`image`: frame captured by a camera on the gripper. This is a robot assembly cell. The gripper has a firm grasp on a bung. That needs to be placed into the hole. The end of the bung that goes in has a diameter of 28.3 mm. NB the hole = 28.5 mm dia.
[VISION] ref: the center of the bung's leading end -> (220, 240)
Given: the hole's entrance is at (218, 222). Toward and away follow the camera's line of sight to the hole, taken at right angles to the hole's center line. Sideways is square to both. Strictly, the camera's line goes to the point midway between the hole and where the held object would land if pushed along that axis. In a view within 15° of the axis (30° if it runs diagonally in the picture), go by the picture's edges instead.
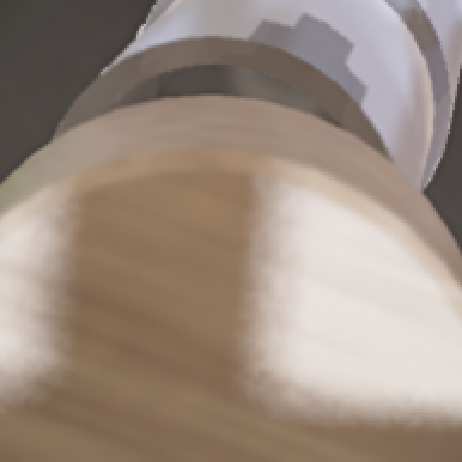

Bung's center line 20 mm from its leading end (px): (210, 338)
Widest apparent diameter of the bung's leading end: 273 px
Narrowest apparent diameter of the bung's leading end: 265 px
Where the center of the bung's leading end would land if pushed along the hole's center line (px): (230, 221)
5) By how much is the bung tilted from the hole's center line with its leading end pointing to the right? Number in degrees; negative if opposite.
-8
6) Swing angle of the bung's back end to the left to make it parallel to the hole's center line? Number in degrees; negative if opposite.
8
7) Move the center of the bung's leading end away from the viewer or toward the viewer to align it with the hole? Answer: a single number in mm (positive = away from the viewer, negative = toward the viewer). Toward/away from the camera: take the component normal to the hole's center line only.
1
